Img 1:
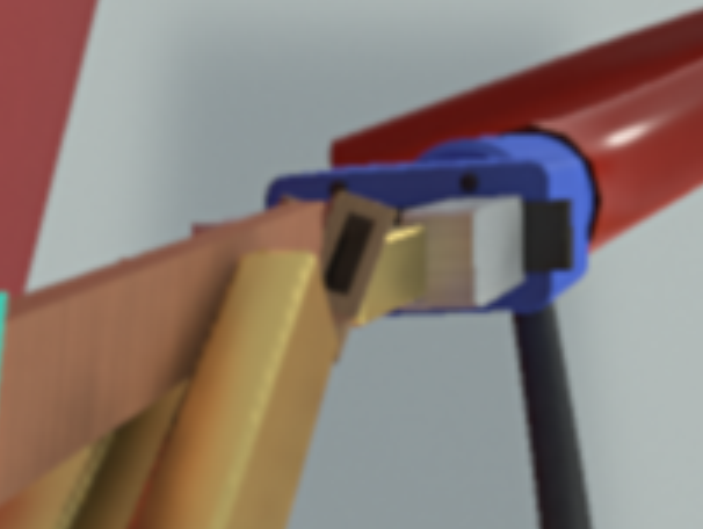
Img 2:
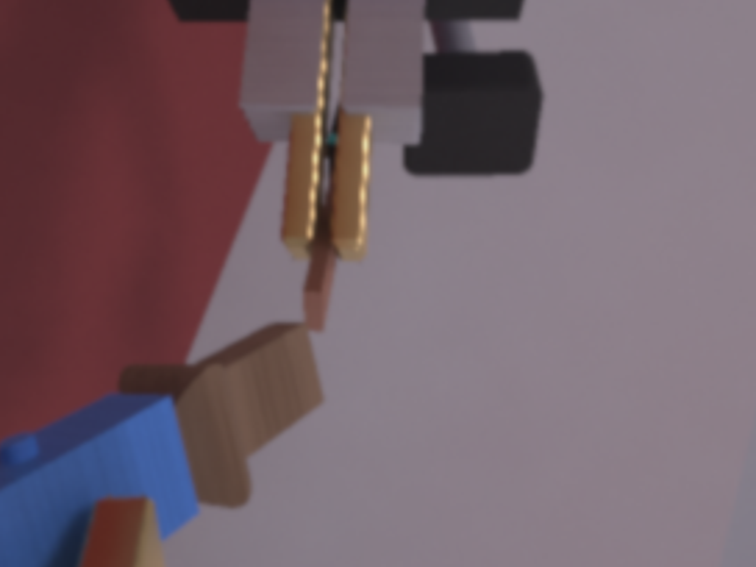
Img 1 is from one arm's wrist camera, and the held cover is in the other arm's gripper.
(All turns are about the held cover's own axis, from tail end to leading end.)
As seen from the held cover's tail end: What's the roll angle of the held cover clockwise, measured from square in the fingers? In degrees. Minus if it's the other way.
-15
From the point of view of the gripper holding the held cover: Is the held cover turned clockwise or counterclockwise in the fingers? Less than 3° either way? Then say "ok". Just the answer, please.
counterclockwise
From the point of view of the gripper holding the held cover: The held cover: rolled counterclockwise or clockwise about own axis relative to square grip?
counterclockwise
